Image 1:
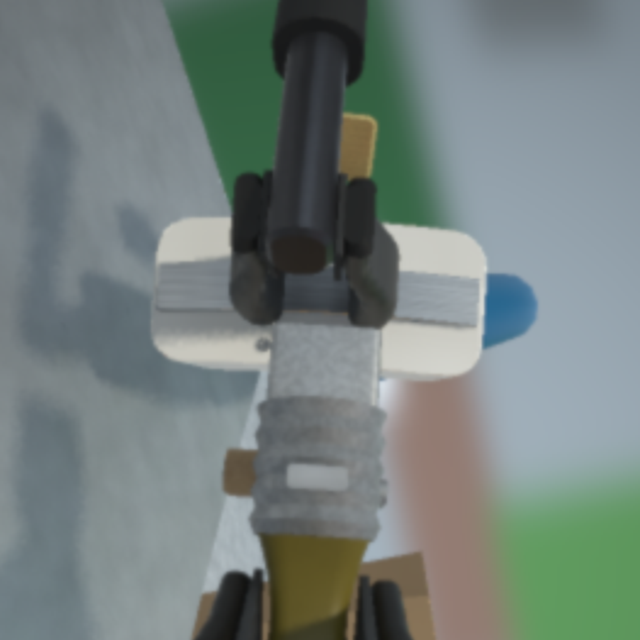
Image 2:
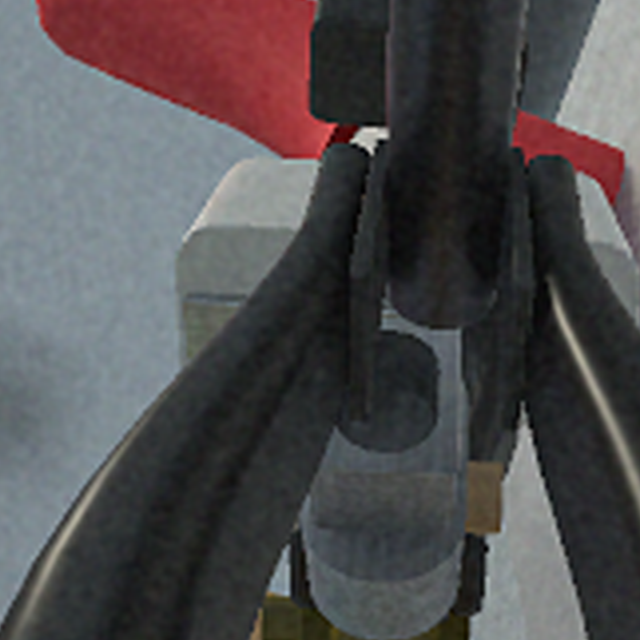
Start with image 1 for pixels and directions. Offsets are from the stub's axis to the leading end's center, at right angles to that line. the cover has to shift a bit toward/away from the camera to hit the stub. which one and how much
toward, 5 mm

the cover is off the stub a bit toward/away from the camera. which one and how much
away, 5 mm

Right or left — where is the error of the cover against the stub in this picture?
Right

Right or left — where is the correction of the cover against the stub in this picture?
Left
